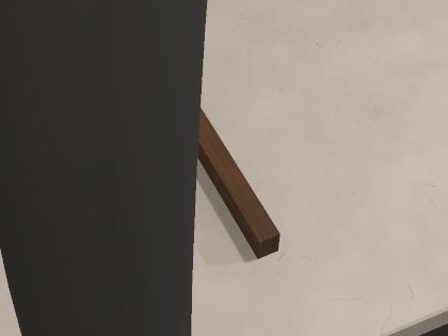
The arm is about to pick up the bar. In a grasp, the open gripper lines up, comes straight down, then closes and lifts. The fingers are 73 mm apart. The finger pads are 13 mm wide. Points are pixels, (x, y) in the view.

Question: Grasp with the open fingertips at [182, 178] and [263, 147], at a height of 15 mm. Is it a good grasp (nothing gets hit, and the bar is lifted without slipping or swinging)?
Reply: Yes
